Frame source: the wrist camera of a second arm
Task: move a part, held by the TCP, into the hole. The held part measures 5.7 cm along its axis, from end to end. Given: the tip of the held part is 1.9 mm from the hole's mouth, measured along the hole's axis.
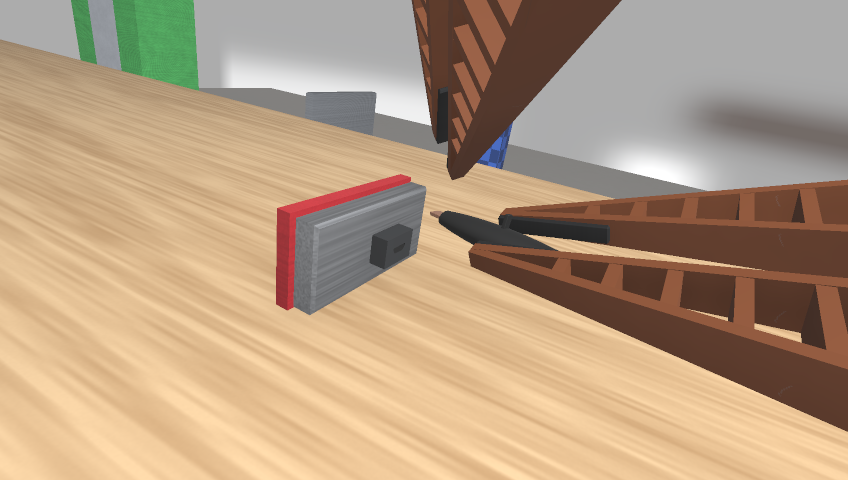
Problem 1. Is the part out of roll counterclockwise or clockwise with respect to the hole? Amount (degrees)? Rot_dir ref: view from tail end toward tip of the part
Clockwise, 9°

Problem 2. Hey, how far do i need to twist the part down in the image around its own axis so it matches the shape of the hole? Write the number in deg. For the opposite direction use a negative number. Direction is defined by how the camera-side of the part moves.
9

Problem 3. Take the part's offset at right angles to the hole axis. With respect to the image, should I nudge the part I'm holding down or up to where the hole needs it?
down

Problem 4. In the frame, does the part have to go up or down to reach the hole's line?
It has to go down in the frame.

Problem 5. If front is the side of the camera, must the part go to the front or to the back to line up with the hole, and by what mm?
To the front, 12.0 mm.

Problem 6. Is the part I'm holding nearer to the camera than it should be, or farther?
It's farther than it should be.

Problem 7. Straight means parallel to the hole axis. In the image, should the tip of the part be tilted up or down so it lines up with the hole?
down

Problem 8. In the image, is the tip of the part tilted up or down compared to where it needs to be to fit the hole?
up

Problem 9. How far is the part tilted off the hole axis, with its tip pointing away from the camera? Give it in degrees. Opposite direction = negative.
8

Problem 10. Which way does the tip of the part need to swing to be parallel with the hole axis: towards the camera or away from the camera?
Towards

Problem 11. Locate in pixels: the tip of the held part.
[434, 213]

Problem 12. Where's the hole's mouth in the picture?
[399, 248]

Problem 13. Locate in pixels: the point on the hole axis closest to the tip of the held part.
[403, 250]

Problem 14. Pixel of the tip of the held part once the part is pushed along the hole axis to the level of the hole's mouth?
[429, 211]
